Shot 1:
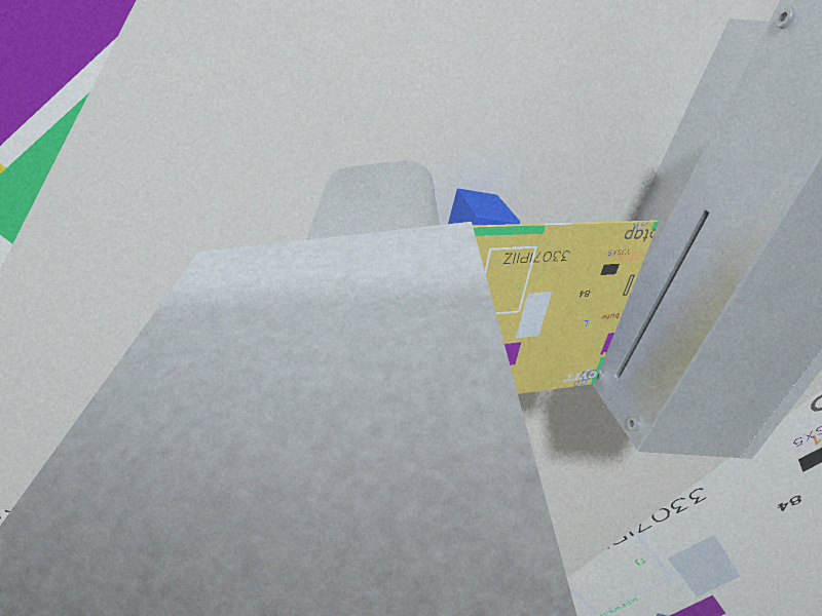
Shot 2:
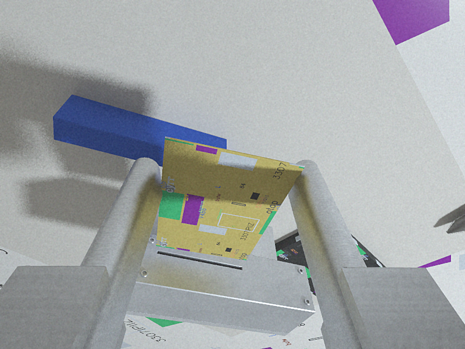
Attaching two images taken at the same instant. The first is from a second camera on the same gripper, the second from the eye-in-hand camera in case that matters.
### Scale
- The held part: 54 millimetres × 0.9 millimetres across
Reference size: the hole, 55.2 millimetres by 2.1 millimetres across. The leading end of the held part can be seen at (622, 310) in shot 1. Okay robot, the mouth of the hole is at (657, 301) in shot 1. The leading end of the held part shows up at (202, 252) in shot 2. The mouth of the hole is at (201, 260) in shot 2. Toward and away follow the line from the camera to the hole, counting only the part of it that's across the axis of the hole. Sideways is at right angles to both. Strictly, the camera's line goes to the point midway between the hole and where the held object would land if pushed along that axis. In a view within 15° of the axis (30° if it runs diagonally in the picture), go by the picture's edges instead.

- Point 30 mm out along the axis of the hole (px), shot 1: (564, 287)
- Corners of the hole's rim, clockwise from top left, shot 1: (703, 211), (708, 213), (618, 378), (615, 374)
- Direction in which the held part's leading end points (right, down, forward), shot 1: [0.96, -0.07, 0.29]
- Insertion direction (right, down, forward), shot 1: [0.96, 0.12, 0.25]
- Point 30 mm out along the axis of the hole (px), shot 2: (217, 232)
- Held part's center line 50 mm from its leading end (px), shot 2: (218, 205)
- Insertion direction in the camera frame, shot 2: [-0.37, 0.70, 0.61]
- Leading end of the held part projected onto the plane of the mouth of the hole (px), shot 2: (196, 262)
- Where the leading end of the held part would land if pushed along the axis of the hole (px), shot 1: (656, 315)

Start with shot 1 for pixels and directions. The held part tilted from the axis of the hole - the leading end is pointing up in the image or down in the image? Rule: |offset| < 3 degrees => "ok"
Up

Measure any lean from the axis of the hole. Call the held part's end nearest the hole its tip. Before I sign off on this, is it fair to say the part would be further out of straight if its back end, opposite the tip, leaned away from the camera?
No

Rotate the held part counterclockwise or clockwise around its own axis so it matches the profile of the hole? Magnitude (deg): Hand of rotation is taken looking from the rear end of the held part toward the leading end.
Counterclockwise, 2 degrees

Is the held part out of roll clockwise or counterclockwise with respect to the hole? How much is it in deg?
Clockwise, 2 degrees

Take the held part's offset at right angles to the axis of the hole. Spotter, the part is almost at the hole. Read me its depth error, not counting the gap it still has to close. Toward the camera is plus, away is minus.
+0.6 mm
